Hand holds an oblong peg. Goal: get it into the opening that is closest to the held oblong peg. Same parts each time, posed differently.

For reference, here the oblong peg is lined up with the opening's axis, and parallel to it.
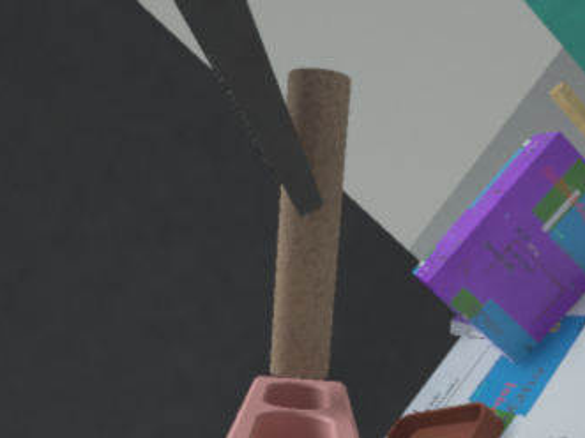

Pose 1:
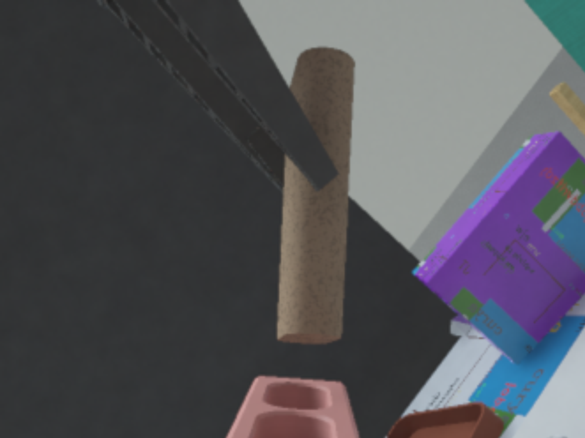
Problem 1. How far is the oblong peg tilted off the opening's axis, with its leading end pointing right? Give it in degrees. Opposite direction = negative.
1

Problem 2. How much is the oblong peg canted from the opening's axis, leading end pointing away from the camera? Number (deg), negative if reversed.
-11

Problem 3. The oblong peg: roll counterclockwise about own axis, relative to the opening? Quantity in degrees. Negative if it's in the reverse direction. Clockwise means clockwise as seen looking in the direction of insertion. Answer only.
8

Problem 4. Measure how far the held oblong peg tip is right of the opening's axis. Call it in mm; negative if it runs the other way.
1.9
